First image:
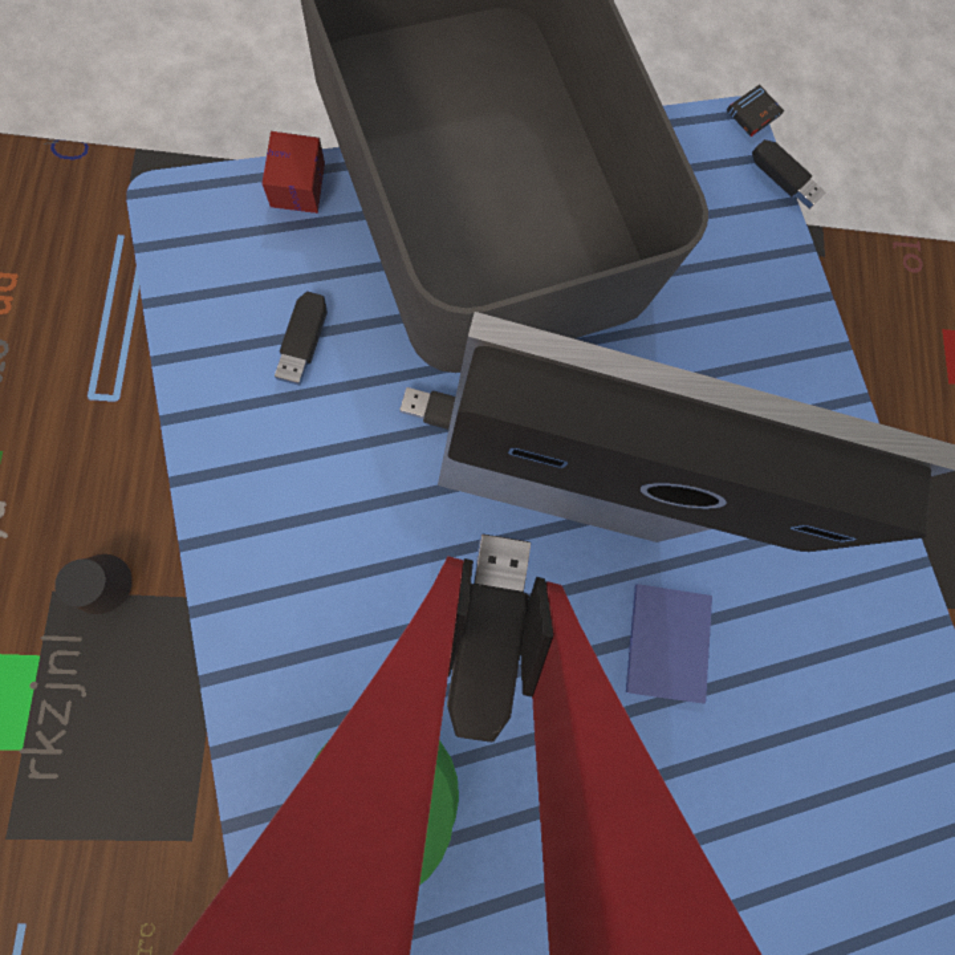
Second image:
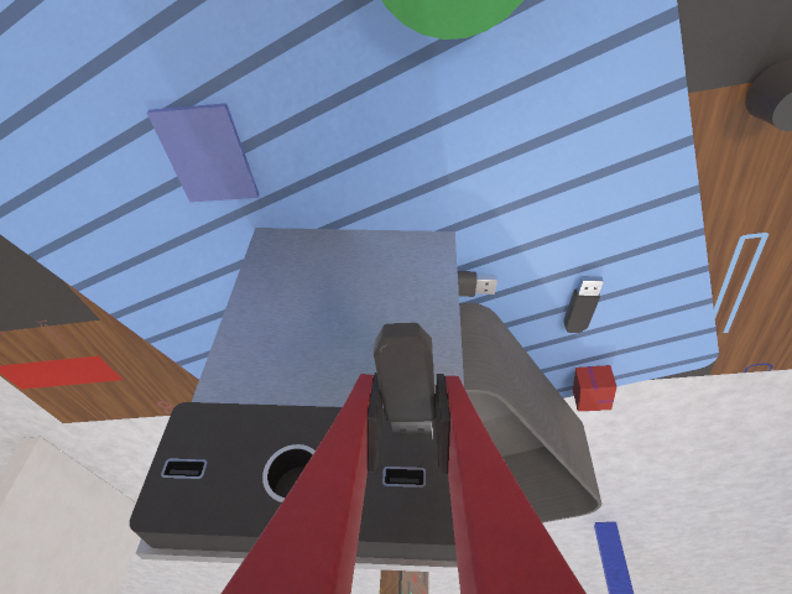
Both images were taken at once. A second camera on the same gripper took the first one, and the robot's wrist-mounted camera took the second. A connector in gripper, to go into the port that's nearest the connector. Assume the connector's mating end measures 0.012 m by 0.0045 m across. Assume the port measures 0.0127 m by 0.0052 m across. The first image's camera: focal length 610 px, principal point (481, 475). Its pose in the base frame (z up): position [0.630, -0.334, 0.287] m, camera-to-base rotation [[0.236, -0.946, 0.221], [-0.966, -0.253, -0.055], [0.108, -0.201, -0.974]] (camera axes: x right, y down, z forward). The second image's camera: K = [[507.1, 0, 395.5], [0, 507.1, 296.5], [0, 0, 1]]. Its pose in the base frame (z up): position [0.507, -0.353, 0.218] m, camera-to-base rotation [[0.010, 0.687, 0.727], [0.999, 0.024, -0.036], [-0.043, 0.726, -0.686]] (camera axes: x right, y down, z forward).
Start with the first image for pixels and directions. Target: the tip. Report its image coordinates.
(505, 538)
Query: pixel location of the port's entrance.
(537, 457)
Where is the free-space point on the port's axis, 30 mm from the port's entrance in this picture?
(509, 579)
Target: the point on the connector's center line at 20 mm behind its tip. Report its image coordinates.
(492, 621)
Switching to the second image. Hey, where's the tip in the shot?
(413, 434)
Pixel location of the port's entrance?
(404, 476)
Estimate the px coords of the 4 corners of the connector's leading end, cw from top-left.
(394, 428), (432, 427), (433, 440), (393, 440)
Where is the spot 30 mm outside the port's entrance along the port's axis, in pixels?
(404, 431)
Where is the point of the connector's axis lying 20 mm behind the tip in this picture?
(408, 394)
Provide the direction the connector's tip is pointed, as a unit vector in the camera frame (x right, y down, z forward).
[0.09, 0.73, 0.67]
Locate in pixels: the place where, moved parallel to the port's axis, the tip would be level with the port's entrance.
(412, 463)
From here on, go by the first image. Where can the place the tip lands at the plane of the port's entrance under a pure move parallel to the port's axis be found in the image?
(524, 459)
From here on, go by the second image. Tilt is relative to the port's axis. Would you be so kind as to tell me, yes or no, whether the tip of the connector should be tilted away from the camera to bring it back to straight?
Yes
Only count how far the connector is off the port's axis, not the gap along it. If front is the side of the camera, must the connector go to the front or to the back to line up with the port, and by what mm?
To the front, 4.7 mm.
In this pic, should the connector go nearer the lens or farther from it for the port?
Nearer
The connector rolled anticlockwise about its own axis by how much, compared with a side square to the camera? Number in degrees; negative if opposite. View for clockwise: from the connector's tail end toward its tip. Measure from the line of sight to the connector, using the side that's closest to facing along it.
-7
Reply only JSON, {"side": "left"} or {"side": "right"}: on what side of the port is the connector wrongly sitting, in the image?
{"side": "right"}
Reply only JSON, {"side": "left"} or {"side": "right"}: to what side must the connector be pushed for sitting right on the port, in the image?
{"side": "left"}
